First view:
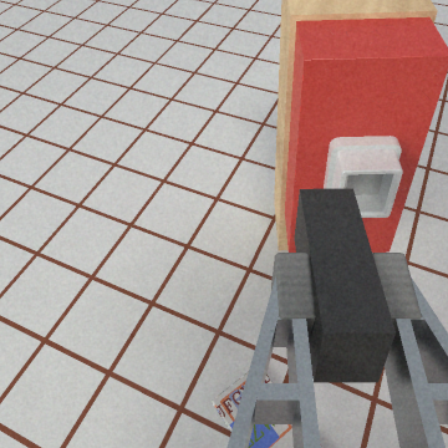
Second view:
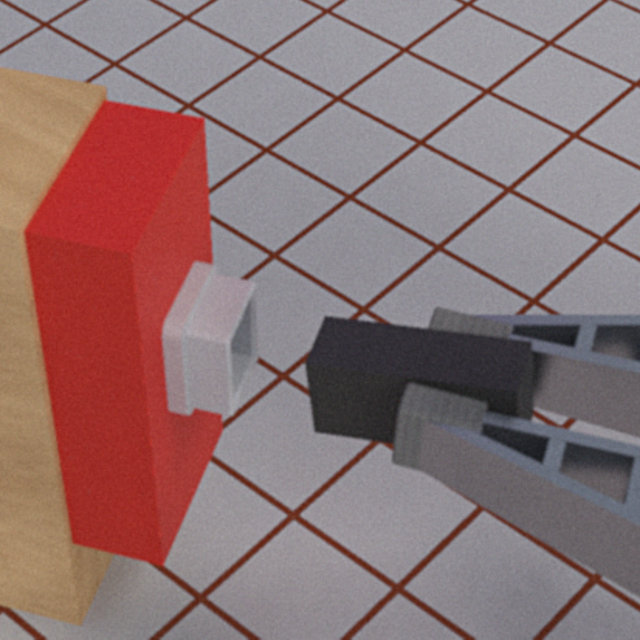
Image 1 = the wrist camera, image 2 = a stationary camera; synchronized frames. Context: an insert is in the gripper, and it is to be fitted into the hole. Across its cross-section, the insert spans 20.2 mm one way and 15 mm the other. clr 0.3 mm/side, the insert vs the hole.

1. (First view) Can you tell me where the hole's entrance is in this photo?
(367, 195)

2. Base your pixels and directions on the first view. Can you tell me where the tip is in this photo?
(322, 214)

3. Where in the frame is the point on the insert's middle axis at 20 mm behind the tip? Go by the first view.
(334, 270)

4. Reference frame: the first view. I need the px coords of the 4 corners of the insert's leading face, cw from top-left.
(299, 188), (353, 188), (343, 238), (294, 238)

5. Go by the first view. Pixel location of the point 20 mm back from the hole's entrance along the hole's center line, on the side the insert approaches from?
(379, 242)

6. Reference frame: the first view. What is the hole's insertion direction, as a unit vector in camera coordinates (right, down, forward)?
[0.00, -0.68, 0.73]

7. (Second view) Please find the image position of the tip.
(319, 374)

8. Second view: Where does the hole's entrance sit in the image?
(244, 349)

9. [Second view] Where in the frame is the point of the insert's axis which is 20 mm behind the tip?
(411, 386)

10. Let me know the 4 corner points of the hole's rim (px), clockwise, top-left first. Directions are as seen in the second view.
(253, 295), (255, 357), (235, 403), (232, 341)

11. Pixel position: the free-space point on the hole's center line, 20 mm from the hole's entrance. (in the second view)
(327, 367)

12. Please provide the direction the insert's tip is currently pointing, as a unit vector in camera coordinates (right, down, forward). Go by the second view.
[-0.94, -0.11, 0.32]

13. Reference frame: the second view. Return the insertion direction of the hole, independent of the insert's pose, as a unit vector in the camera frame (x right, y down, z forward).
[-0.95, -0.19, 0.25]

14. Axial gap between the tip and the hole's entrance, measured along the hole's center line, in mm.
24.4 mm

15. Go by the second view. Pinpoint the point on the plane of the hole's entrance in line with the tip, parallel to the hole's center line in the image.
(211, 350)

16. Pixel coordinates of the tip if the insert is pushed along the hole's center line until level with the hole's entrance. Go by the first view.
(312, 155)

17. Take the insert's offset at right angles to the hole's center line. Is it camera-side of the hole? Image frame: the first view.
Yes.

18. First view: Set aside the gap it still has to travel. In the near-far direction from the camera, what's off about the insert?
It's too near the camera.

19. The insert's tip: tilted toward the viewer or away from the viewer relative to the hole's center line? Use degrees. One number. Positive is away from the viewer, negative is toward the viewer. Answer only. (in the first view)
6

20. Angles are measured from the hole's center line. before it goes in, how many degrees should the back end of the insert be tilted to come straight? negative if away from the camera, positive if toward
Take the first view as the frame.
-6°

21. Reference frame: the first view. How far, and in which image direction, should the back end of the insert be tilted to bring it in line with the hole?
2° to the left

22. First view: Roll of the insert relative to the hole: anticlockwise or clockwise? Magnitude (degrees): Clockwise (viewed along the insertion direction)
2° clockwise

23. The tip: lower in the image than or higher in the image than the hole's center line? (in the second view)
lower

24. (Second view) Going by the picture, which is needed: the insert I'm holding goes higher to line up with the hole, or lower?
higher
